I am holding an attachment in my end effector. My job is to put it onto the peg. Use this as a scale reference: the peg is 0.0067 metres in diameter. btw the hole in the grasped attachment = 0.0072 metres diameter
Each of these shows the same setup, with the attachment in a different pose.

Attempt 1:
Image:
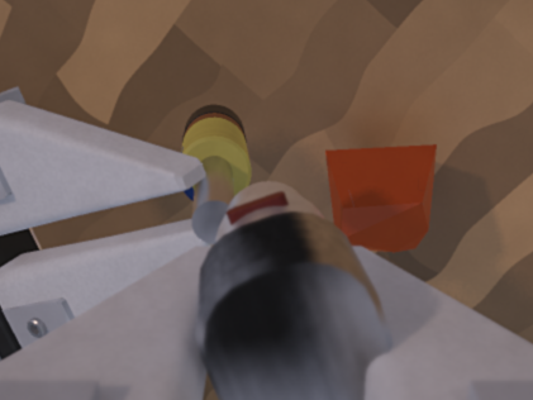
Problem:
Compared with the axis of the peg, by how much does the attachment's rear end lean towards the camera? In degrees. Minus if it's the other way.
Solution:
0
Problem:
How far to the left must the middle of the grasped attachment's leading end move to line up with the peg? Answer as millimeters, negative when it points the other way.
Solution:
8
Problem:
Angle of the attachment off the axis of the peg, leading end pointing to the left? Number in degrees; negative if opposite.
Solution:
0
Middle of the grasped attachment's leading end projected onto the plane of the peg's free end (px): (267, 221)
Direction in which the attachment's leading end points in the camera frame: [-0.07, -0.31, 0.95]

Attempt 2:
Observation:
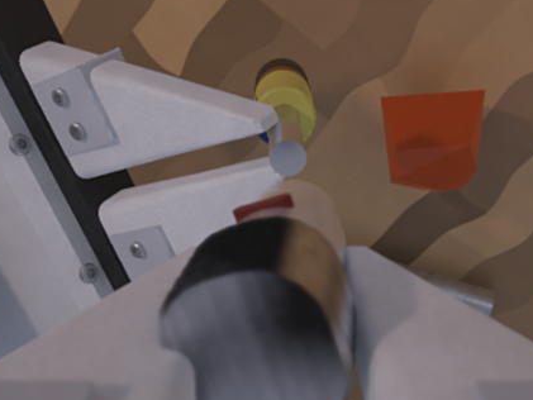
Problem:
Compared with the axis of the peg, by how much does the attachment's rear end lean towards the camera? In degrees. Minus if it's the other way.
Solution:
3
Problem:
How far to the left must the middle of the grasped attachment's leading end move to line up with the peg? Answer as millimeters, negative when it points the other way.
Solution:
0
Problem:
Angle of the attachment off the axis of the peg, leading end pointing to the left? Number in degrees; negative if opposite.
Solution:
-7
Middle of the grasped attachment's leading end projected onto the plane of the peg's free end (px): (290, 165)
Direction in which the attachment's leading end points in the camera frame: [0.13, -0.34, 0.93]

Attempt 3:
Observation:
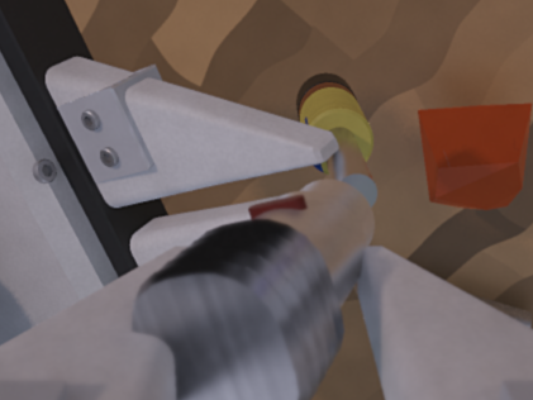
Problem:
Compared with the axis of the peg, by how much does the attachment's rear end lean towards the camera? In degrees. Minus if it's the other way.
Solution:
7
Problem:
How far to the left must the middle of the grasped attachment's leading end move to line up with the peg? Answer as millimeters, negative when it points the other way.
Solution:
-5
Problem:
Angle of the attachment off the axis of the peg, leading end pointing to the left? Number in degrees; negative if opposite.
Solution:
-20
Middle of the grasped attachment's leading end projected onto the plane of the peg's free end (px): (326, 195)
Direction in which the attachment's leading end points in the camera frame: [0.36, -0.34, 0.87]

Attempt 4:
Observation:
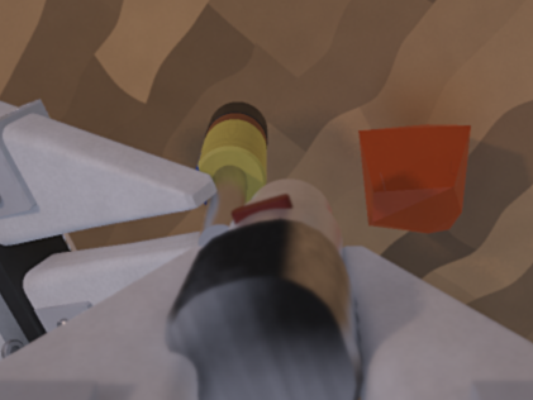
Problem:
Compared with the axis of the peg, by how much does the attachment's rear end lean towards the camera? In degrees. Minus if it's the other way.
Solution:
1
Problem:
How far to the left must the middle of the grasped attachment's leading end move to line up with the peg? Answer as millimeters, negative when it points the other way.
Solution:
10
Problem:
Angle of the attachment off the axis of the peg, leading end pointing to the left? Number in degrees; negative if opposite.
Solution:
-5
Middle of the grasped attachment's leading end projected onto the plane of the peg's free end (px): (289, 215)
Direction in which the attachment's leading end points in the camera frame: [0.09, -0.35, 0.93]

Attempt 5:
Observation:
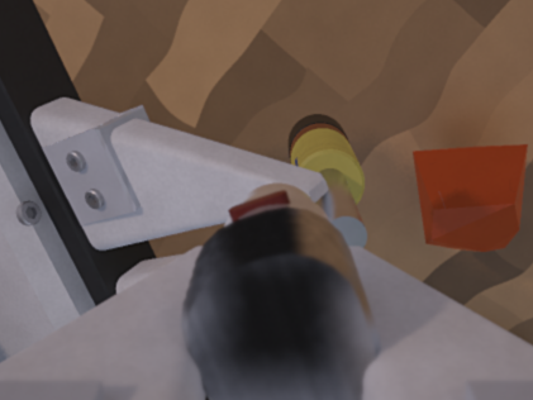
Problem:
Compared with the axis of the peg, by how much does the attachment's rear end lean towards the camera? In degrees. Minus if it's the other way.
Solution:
2
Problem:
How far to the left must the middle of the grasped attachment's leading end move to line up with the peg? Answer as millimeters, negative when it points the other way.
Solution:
-10
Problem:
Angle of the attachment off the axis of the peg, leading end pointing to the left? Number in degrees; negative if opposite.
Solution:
0
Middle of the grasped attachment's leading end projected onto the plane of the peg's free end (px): (276, 215)
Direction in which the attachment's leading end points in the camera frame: [0.00, -0.29, 0.96]
